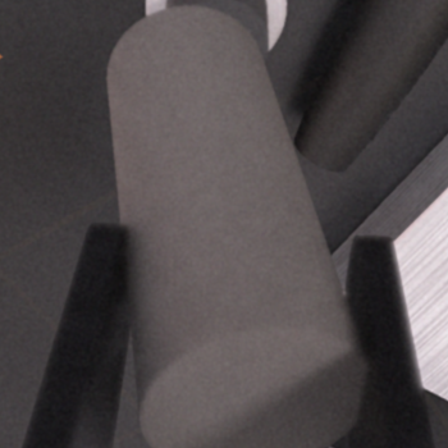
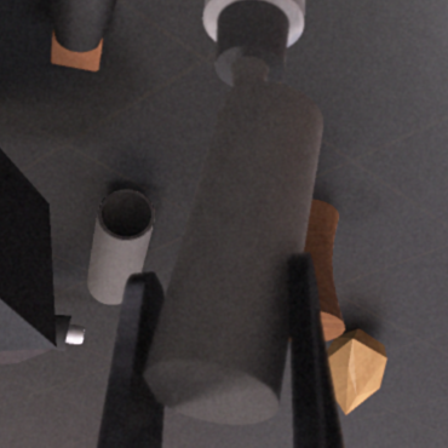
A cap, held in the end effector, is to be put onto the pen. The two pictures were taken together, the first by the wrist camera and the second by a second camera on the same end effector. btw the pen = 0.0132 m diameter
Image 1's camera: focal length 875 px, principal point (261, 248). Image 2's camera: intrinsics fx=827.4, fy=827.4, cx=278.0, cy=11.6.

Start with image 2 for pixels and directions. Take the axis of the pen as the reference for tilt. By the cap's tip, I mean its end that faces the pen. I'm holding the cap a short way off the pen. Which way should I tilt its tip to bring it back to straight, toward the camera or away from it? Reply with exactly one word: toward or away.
toward
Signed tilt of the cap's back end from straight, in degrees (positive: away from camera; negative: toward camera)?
-4°
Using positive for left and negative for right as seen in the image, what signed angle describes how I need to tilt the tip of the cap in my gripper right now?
7°
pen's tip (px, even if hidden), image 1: (222, 70)
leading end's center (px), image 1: (185, 76)
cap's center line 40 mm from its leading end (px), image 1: (245, 351)
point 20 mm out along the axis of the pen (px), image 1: (230, 163)
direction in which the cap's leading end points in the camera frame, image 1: [-0.18, -0.67, 0.72]
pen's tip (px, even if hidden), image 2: (247, 100)
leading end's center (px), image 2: (271, 116)
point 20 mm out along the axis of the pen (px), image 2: (238, 207)
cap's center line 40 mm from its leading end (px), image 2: (219, 351)
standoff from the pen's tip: 3 mm
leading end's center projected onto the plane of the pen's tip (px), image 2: (272, 101)
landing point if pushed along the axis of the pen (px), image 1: (185, 64)
